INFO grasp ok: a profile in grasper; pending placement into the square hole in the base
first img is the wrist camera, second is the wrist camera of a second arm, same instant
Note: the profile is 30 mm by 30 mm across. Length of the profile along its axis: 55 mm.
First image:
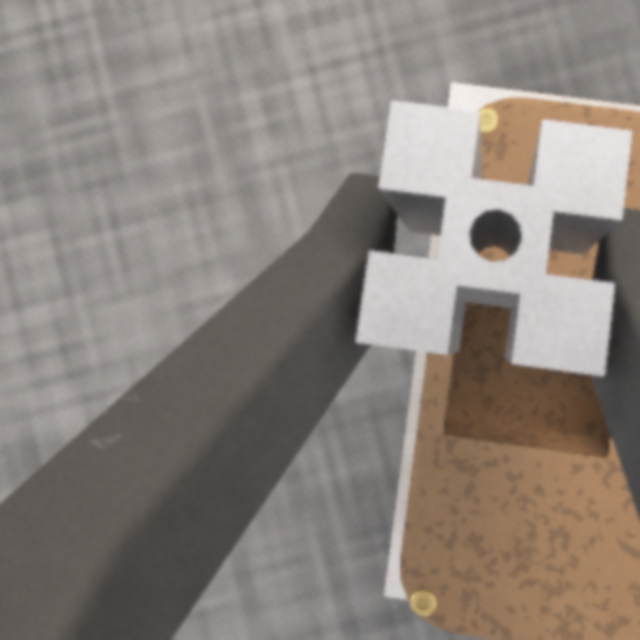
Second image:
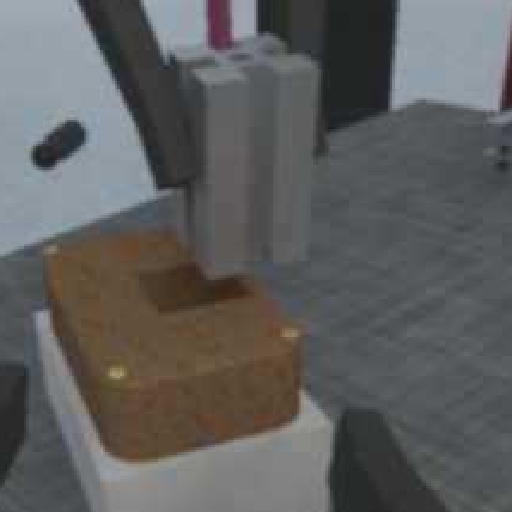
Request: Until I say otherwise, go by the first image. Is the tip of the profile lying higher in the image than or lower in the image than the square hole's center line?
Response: higher
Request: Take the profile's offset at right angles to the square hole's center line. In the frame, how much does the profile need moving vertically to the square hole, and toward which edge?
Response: 18.8 mm, toward the bottom edge
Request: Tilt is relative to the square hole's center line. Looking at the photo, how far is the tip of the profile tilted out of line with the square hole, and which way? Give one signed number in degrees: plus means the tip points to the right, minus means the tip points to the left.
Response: -2°
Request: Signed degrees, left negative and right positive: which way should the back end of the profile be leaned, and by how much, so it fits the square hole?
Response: -2°
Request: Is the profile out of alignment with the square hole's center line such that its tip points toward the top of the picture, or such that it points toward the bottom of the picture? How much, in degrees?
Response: 6 degrees down
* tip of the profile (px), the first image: (493, 266)
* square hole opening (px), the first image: (535, 363)
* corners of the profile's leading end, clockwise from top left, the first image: (418, 168), (591, 190), (570, 366), (393, 342)
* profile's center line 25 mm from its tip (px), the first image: (494, 254)
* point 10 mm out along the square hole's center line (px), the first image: (536, 370)
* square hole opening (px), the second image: (190, 284)
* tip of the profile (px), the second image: (238, 244)
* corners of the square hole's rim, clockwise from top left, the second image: (132, 275), (218, 257), (253, 295), (160, 315)
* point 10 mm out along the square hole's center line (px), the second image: (189, 256)
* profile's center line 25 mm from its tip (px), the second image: (239, 166)
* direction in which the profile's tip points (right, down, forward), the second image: [0.05, 0.78, 0.62]
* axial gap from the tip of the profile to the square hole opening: 19.2 mm
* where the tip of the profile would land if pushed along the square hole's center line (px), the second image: (239, 301)
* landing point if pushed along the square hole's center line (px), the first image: (495, 262)
